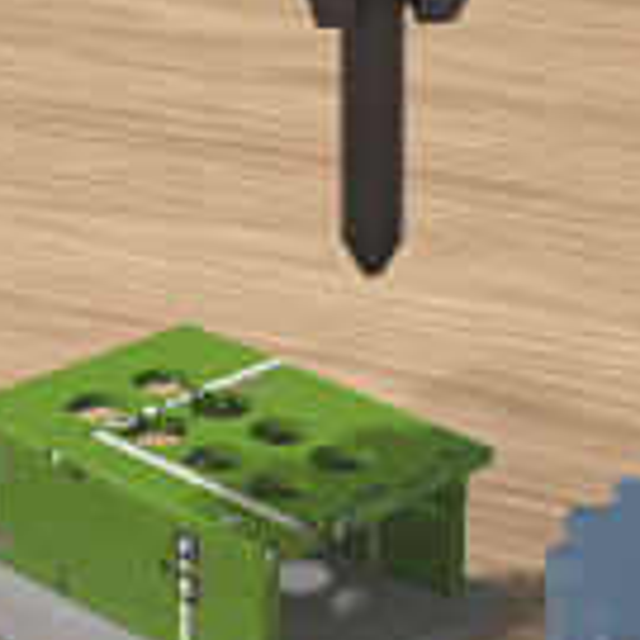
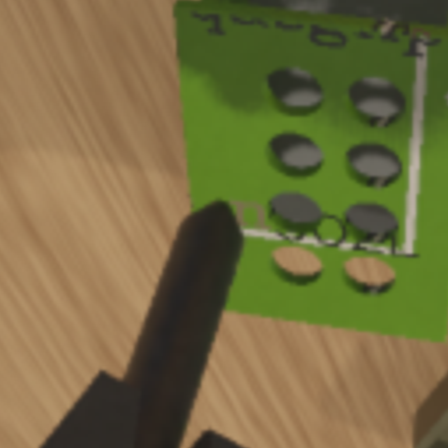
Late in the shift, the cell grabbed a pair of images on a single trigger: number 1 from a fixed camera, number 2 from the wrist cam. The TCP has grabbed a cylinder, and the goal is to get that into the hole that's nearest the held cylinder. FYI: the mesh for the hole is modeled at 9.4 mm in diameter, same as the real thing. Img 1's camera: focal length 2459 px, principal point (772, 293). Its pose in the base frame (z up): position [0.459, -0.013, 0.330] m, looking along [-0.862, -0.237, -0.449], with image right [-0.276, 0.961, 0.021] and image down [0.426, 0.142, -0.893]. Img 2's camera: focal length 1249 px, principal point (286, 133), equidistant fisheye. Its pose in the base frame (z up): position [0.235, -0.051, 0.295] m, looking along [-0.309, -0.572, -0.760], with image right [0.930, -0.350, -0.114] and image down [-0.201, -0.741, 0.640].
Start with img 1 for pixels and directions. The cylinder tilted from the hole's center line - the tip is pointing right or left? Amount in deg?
1° right
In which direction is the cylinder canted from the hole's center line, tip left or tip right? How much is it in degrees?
1° right
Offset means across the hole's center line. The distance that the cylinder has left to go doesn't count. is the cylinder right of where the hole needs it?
yes
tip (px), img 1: (372, 272)
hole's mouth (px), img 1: (342, 457)
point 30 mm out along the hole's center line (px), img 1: (344, 265)
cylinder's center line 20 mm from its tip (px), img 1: (372, 139)
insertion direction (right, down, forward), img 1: [-0.08, 0.92, 0.38]
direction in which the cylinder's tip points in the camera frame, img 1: [-0.07, 0.92, 0.38]
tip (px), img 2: (221, 208)
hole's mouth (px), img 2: (293, 92)
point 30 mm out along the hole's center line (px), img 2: (247, 229)
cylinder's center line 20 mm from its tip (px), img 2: (183, 318)
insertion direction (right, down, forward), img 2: [0.21, -0.63, 0.75]
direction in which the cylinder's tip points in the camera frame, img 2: [0.20, -0.64, 0.75]
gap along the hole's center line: 28.3 mm
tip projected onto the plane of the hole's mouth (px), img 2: (267, 81)
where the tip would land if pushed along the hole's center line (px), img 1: (369, 452)
